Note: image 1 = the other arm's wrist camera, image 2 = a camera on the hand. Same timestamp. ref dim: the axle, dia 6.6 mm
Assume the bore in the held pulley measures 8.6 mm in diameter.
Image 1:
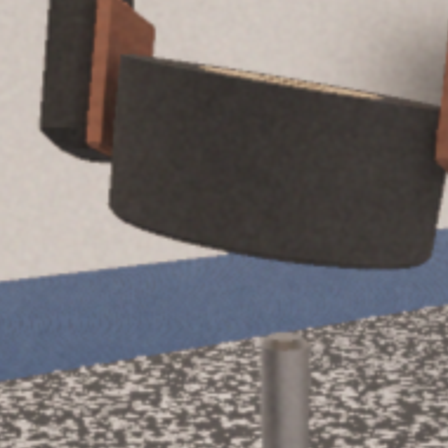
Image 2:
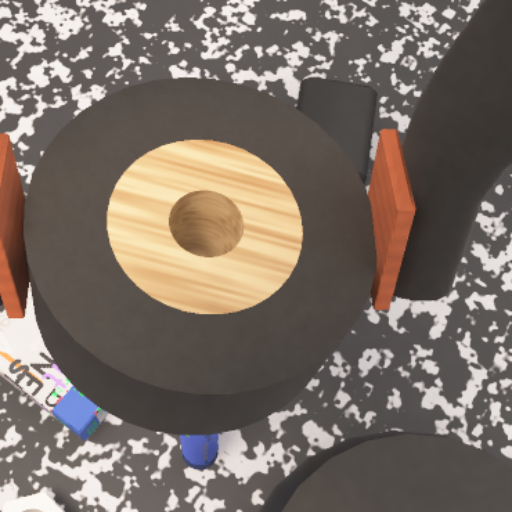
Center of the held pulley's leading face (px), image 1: (271, 234)
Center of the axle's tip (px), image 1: (284, 336)
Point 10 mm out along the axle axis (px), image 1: (284, 260)
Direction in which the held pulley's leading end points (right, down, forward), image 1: [-0.16, 0.92, 0.35]
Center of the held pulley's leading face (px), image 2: (189, 287)
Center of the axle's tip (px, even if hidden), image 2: (193, 296)
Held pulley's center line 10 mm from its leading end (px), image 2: (198, 254)
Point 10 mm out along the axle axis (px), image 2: (192, 272)
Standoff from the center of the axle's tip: 0.014 m
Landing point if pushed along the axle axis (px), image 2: (191, 319)
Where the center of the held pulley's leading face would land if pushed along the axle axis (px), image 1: (272, 342)
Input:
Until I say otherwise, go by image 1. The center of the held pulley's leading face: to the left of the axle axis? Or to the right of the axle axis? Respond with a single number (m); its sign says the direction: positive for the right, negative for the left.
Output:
-0.002
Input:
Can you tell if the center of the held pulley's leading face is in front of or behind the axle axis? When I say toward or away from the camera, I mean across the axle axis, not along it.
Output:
In front
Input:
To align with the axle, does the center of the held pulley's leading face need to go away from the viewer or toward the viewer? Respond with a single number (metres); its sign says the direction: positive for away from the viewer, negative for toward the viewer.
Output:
+0.003
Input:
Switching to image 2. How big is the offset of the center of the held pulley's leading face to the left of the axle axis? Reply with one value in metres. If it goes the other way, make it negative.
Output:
0.000
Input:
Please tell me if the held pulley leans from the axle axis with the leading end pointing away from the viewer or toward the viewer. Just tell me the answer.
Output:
Toward
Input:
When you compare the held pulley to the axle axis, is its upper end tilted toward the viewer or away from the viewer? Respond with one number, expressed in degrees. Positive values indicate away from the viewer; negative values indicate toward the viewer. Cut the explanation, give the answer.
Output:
+3
